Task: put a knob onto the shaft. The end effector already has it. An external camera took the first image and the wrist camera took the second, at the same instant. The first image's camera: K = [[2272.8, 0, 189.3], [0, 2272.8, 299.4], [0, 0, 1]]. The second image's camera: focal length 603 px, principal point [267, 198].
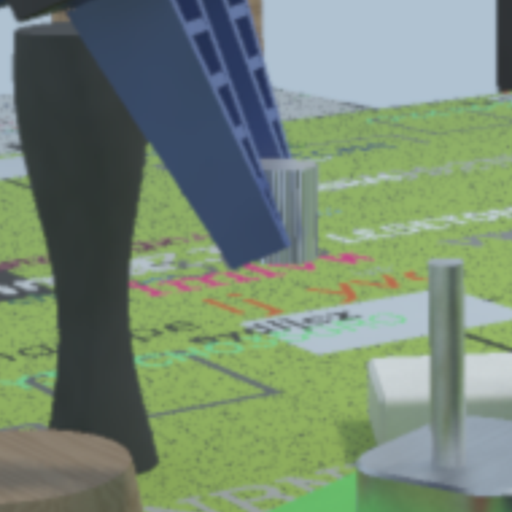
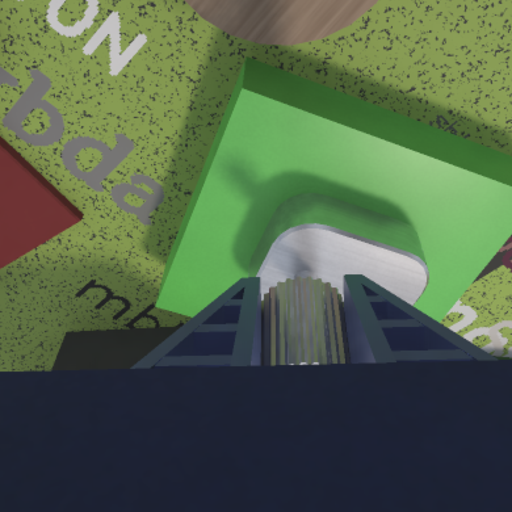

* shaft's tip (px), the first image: [445, 261]
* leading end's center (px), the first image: [278, 257]
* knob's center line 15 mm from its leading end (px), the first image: [279, 183]
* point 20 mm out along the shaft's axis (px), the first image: [444, 161]
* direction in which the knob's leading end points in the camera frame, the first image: [0.00, 0.98, 0.22]
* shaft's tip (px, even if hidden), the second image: [310, 409]
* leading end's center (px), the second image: [302, 305]
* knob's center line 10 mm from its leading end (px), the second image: [304, 348]
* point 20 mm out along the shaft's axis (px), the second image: [313, 498]
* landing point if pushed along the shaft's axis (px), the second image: [302, 302]
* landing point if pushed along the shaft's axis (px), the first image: [278, 260]
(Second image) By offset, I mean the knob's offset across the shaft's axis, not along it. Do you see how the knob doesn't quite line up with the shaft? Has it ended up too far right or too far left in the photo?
It's ended up too far left.
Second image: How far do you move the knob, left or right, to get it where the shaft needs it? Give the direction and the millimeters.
1.0 mm right
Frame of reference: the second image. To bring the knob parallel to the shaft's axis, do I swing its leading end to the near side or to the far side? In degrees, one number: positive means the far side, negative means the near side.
+2
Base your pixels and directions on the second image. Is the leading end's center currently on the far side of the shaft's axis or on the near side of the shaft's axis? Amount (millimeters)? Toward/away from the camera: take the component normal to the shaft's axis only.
near side, 33.4 mm
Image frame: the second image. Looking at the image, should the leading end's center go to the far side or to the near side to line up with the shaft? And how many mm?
far side, 33.4 mm
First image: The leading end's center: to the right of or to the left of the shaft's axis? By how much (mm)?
left, 33.1 mm
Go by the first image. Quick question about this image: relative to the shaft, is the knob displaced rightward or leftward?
It's displaced leftward.
